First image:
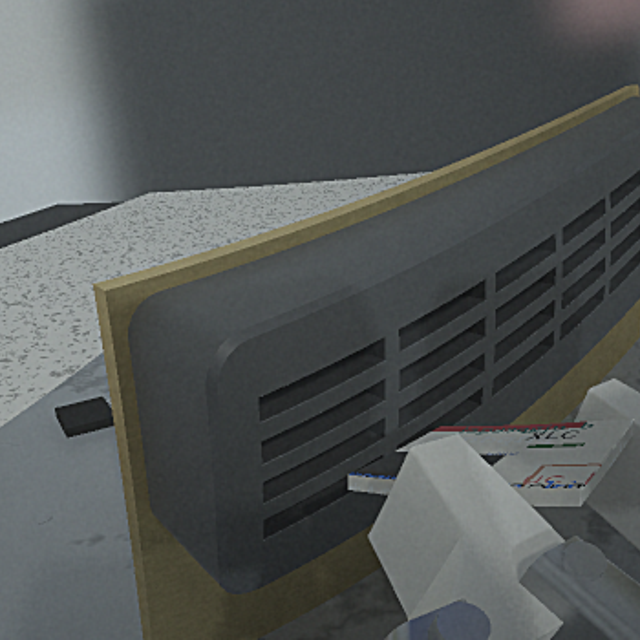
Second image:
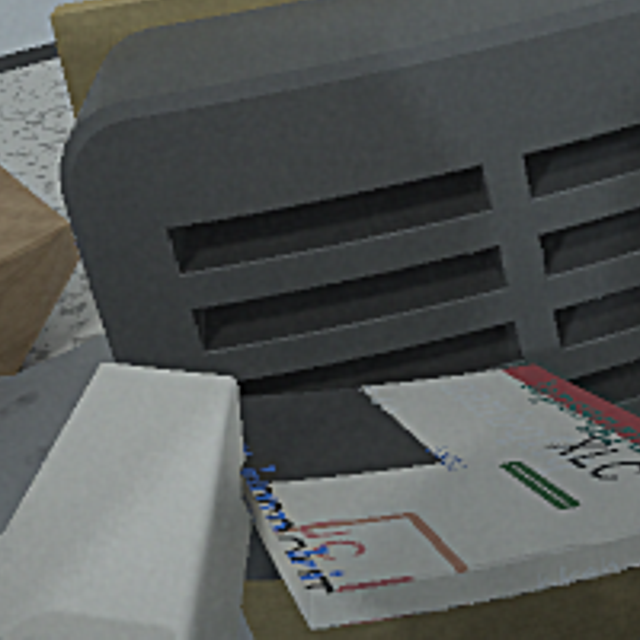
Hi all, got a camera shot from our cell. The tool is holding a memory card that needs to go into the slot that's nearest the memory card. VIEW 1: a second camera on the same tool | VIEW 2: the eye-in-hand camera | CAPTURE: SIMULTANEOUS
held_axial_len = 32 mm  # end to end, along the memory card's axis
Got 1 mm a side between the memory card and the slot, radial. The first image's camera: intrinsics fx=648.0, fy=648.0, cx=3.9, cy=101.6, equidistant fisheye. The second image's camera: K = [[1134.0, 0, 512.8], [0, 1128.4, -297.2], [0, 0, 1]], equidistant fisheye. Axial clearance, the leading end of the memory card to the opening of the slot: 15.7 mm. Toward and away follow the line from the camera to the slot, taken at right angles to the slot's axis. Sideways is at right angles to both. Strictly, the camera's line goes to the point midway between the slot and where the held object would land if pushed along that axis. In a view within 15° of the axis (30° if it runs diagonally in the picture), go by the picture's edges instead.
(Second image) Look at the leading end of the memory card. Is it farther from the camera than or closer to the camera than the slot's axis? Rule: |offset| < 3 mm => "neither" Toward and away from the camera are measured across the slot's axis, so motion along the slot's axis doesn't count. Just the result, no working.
neither

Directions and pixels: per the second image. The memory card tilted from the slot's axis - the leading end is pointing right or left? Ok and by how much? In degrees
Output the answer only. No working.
left, 12°

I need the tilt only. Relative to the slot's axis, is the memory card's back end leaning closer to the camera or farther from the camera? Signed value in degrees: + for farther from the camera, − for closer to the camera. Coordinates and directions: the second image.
-13

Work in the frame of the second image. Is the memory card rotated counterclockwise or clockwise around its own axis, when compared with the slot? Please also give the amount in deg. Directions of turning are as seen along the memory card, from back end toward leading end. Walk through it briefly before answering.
Across its leading end, its midline runs from (204, 412) to (533, 376)
Matched to the slot, that would run from (211, 445) to (528, 346)
So it's rolled about 12° clockwise
Answer: clockwise, 12°

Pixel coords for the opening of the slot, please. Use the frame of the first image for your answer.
(328, 420)

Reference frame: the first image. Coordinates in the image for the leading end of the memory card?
(398, 456)

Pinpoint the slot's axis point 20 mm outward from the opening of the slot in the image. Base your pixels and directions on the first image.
(419, 466)

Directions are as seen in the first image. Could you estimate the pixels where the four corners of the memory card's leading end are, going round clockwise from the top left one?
(346, 474), (439, 426), (439, 439), (347, 489)

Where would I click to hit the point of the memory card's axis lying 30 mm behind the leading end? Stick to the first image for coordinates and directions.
(597, 457)

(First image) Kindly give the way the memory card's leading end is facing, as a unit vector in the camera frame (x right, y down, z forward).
[-0.38, 0.31, 0.87]

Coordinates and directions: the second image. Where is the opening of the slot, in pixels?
(351, 303)

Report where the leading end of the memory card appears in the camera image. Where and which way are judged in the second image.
(375, 398)

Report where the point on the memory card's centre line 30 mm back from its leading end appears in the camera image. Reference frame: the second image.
(554, 551)

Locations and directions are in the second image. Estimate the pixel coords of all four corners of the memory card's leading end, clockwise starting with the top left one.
(203, 398), (533, 364), (534, 389), (206, 426)

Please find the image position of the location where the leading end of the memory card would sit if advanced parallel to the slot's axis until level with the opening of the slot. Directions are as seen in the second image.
(351, 303)

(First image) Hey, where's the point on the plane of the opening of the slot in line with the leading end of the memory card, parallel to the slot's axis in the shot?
(328, 421)
